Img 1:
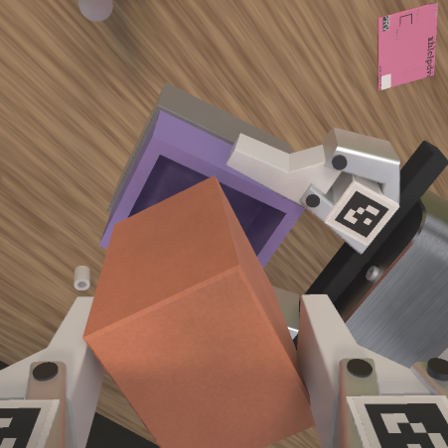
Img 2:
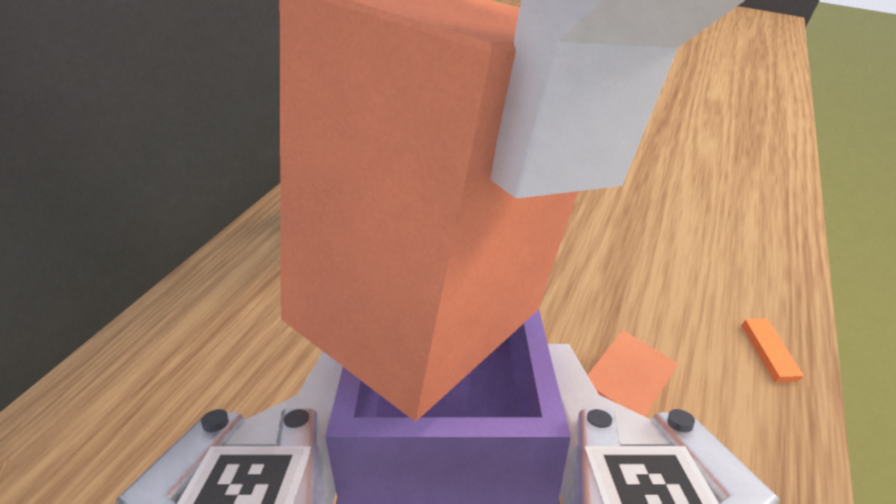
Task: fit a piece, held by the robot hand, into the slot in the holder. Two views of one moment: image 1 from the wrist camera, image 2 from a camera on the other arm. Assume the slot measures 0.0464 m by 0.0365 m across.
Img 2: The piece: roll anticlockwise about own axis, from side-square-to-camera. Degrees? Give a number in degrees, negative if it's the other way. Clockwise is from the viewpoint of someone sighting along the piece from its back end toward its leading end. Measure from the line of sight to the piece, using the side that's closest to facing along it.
-33

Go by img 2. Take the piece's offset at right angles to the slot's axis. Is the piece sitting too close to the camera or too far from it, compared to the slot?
Too close

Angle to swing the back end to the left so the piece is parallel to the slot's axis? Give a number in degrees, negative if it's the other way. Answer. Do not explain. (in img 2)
10

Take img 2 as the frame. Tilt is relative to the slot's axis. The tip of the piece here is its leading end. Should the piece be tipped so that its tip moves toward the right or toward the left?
Its tip should move toward the right.

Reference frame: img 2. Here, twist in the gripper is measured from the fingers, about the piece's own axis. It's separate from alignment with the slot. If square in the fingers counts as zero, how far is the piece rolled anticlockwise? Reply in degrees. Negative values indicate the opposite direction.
26

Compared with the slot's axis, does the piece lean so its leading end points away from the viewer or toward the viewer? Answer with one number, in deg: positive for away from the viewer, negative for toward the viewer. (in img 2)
0

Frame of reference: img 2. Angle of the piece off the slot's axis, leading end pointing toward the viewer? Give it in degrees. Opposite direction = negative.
0

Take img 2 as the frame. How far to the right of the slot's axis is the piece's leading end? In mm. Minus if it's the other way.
-6.4

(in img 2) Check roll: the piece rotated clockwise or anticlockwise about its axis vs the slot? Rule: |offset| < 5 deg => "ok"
clockwise

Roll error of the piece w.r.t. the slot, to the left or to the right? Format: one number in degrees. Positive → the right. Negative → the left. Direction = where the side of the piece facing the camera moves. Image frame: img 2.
-37

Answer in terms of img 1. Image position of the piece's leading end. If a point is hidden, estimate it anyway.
[196, 256]

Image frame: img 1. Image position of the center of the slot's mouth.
[199, 227]

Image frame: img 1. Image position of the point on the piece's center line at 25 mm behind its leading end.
[200, 295]

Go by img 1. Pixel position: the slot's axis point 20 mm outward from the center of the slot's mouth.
[197, 261]

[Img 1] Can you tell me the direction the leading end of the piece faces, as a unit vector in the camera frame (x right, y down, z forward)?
[-0.06, -0.34, 0.94]

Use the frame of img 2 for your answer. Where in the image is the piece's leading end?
[419, 316]

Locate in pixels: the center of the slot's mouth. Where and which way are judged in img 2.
[447, 337]

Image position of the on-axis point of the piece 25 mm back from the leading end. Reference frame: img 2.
[437, 217]

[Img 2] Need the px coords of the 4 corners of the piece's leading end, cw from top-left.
[286, 322], [422, 250], [532, 312], [414, 419]

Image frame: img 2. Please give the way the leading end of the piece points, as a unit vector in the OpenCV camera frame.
[-0.17, 0.84, 0.52]

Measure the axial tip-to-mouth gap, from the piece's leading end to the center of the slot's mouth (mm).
7.7

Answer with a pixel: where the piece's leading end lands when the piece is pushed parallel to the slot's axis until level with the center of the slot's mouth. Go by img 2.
[420, 343]

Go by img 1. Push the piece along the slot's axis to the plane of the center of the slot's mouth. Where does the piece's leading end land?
[197, 243]

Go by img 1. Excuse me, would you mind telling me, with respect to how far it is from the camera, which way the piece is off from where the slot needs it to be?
Too far from the camera

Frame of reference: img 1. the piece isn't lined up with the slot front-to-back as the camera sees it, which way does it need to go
forward, toward the camera
